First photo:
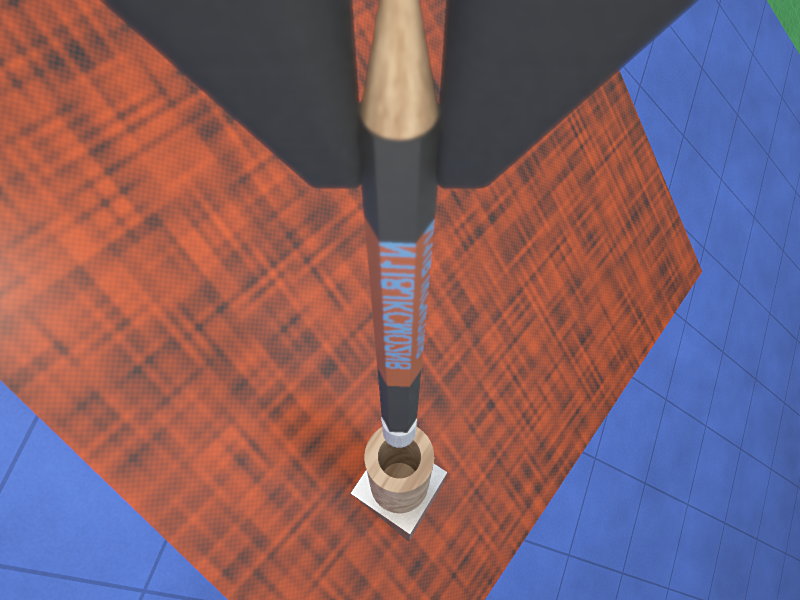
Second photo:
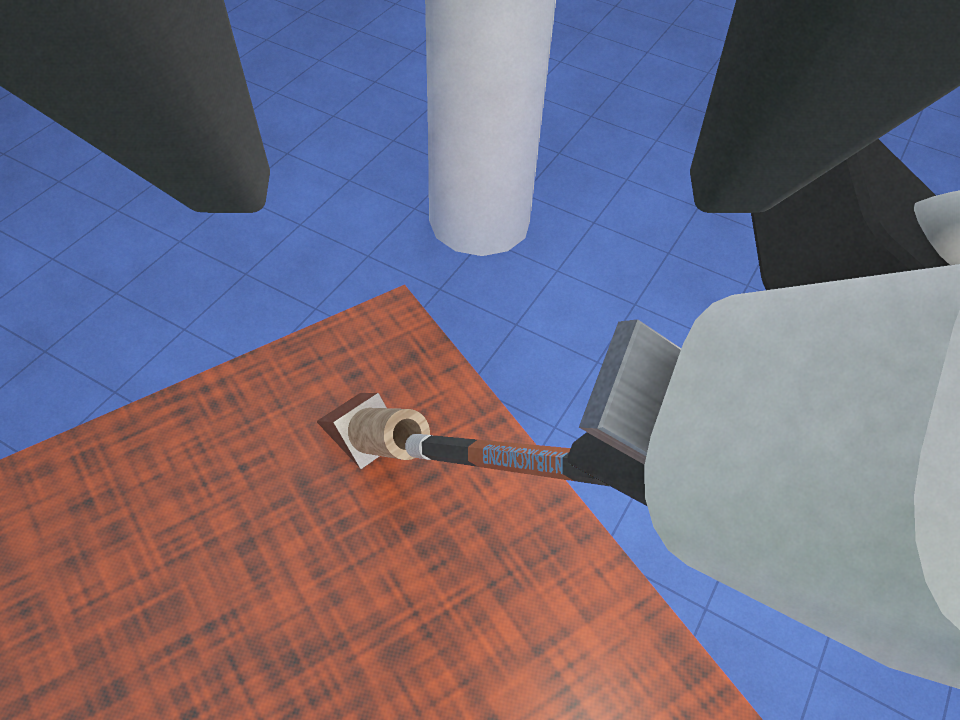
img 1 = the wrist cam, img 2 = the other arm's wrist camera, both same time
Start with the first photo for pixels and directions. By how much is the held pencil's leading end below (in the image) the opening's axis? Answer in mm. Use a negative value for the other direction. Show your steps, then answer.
Leading end at (399, 432), opening at (399, 456)
Gap along the axis ≈ 10.3 mm
Pushed straight in, it lands at (399, 442)
Its miss has a component of 14.4 px up in the image
Scale that way ≈ 3.63 px/mm
Offset = 14.4 / 3.63 = 4.0 mm
Answer: -4.0

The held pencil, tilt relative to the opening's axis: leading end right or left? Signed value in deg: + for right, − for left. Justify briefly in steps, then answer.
Leading end at (399, 432)
50 mm back along its center line: (399, 361)
If it were straight, that would be at (399, 361)
The difference has a component of 0.0 px left
At about 5.25 px/mm, that's 0.0 / 5.25 = 0.0 mm
Its rear end leans asin(0.0 / 50) = 0° that way
Answer: 0
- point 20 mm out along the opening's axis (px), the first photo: (399, 437)
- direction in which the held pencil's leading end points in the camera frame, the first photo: [0.00, 0.47, 0.88]
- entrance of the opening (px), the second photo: (407, 434)
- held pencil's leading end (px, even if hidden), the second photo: (415, 445)
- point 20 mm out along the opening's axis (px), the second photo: (431, 436)
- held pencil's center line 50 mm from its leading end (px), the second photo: (484, 453)
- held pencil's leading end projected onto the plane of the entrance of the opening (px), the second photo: (403, 444)
